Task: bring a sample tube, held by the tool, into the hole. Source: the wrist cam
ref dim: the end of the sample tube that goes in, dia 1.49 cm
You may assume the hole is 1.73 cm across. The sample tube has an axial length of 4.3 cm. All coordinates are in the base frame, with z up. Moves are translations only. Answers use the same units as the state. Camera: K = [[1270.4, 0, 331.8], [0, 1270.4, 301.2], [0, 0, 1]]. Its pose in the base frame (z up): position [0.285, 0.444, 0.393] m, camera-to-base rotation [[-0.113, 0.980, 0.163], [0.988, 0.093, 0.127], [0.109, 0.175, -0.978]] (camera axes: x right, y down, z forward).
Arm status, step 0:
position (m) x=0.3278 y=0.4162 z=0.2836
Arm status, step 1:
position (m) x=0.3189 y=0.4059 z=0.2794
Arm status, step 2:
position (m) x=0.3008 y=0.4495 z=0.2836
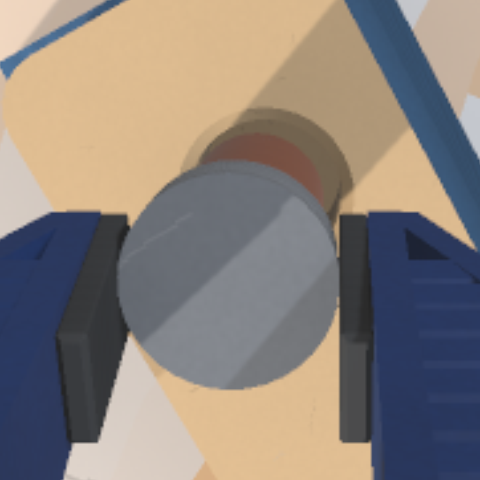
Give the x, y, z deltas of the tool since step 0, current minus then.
x=-0.0270 y=0.0333 z=0.0000
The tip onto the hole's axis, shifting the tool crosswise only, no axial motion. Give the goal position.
x=0.3006 y=0.4503 z=0.2837
